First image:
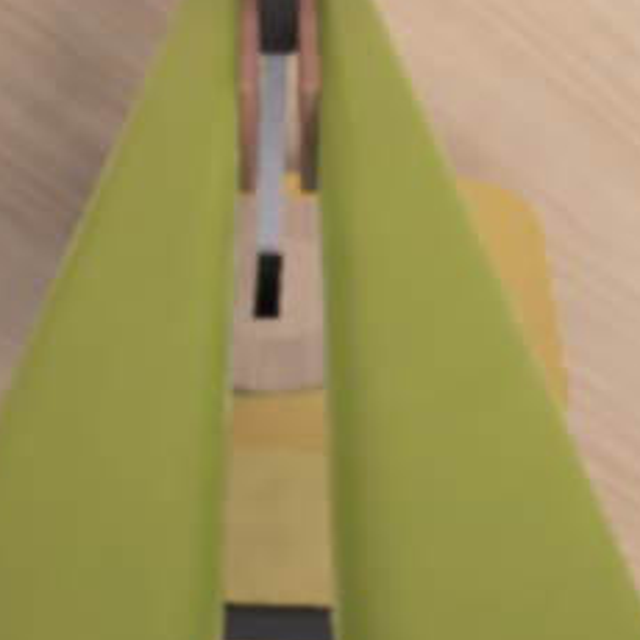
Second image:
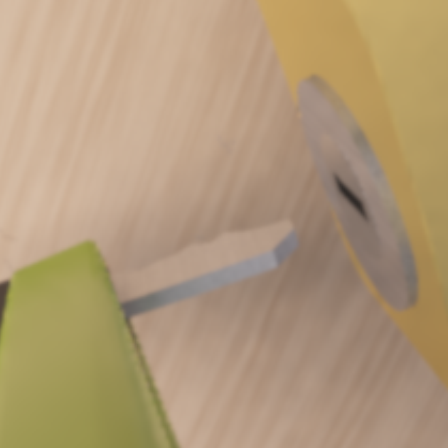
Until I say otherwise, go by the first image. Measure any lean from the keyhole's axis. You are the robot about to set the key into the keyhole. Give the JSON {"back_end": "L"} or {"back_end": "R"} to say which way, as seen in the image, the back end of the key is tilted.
{"back_end": "R"}
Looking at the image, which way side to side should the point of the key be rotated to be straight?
Right
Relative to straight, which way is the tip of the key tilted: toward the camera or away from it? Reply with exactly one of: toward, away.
toward
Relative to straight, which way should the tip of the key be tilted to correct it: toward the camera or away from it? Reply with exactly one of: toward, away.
away
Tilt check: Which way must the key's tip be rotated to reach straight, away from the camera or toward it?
The tip must be rotated 5.8° away from the camera.
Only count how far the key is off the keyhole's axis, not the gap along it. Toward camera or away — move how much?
2.2 mm away from the camera.
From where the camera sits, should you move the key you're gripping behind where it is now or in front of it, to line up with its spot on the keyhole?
Behind
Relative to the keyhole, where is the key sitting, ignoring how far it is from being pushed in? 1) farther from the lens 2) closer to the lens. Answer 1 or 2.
2
